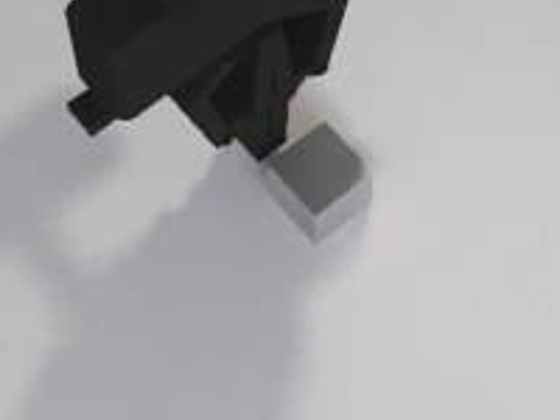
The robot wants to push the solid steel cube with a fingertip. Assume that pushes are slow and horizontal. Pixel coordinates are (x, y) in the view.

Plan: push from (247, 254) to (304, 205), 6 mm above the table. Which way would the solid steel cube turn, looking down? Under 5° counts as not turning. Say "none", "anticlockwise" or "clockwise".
none
